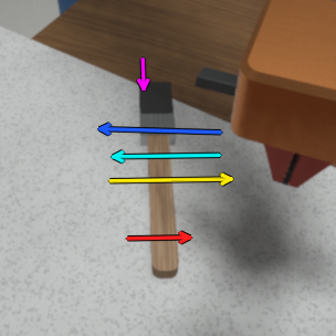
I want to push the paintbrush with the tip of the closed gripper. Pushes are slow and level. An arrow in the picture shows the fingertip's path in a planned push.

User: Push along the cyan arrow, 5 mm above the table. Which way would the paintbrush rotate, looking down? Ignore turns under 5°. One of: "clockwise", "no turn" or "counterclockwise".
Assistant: clockwise
